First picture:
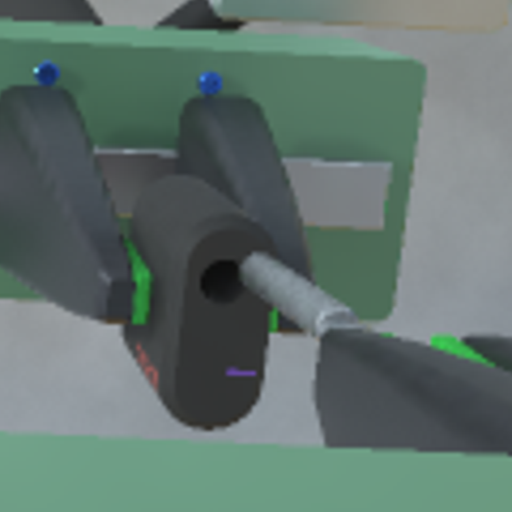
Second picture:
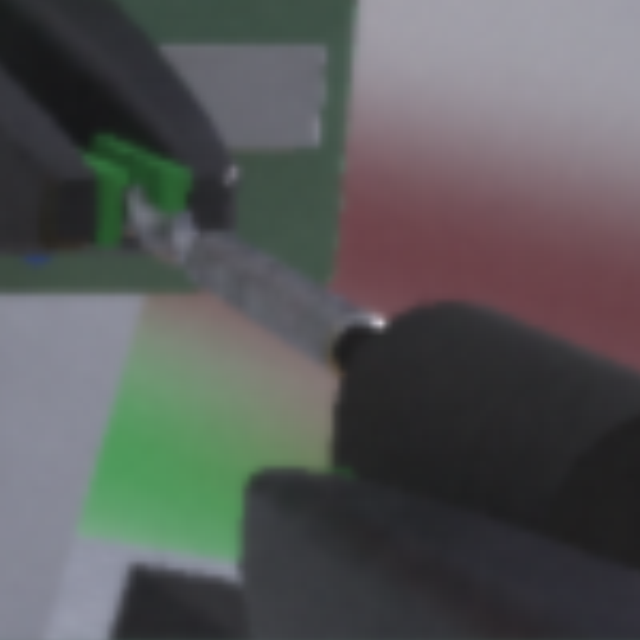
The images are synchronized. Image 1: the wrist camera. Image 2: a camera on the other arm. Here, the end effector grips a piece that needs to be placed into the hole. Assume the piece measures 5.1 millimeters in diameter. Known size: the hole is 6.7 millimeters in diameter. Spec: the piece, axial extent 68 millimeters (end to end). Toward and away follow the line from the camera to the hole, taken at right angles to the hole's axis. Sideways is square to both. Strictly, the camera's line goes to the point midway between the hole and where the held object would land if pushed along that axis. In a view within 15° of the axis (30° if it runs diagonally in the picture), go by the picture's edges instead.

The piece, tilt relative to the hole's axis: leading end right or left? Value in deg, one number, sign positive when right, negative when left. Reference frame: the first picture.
-1

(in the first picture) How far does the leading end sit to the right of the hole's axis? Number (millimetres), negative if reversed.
2.2

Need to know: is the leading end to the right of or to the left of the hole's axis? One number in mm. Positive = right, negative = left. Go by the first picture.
2.2

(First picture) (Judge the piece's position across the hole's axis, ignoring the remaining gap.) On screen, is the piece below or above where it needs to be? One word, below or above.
above

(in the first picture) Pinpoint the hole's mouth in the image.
(223, 282)

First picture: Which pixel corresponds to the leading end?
(257, 271)

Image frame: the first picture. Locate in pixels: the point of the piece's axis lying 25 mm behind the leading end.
(322, 316)

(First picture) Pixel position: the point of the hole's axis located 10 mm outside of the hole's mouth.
(243, 301)

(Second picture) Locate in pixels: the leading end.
(359, 349)

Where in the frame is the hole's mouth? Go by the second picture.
(431, 429)

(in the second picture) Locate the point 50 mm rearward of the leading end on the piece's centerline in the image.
(140, 213)

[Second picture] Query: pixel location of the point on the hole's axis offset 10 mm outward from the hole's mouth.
(372, 395)

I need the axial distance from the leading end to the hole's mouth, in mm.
8.3 mm

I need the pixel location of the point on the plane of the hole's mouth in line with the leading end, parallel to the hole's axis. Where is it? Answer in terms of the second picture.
(408, 375)

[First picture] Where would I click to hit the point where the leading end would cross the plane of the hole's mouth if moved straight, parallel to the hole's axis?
(241, 256)
